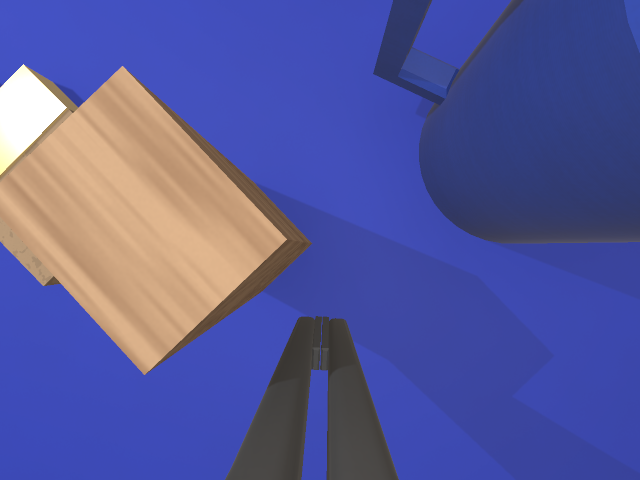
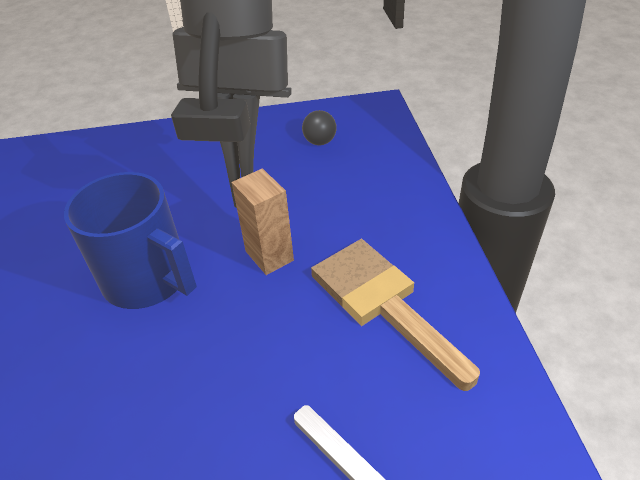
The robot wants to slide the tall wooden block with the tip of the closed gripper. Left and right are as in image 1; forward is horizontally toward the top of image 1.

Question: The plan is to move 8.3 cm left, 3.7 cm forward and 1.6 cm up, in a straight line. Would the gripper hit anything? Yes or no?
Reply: Yes

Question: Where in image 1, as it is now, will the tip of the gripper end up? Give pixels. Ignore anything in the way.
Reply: (36, 209)
